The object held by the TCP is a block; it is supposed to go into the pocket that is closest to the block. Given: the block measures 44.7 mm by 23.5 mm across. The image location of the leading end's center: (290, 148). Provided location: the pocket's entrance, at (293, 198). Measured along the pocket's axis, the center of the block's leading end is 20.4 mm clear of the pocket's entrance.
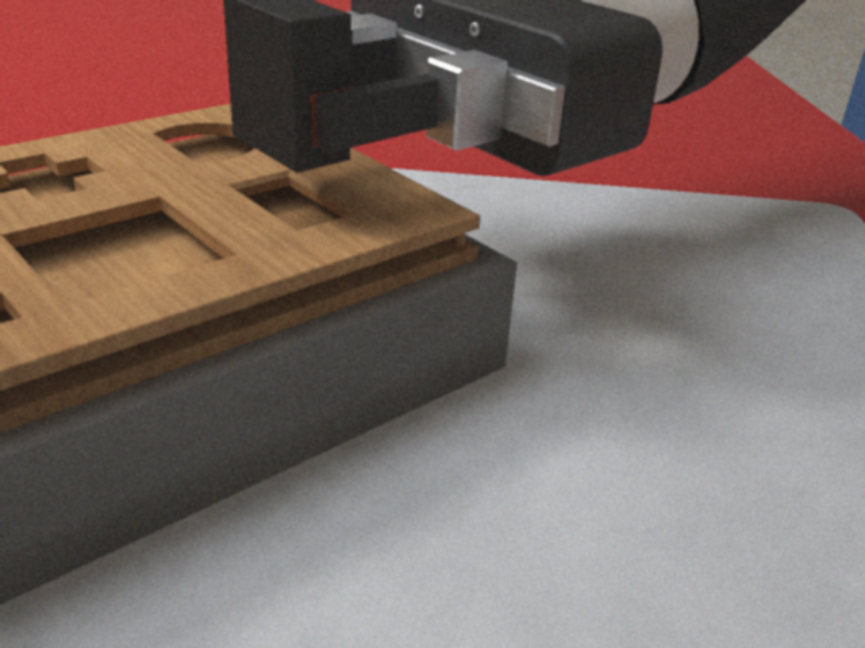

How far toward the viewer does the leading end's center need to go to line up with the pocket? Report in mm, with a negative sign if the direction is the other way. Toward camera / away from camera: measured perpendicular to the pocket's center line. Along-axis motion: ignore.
-0.2
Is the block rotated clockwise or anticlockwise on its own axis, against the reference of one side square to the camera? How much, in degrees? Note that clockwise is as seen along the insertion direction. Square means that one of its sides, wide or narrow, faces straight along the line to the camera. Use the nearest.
anticlockwise, 32 deg
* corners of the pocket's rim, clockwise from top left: (234, 185), (288, 171), (354, 211), (298, 227)
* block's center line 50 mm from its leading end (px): (285, 10)
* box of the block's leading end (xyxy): [234, 125, 348, 173]
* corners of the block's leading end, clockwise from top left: (234, 136), (284, 125), (348, 160), (296, 173)
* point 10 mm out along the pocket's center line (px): (292, 173)
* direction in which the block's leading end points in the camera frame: [-0.05, 0.84, 0.53]
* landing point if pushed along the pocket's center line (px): (292, 198)
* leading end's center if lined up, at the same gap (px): (291, 147)
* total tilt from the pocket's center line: 0 deg
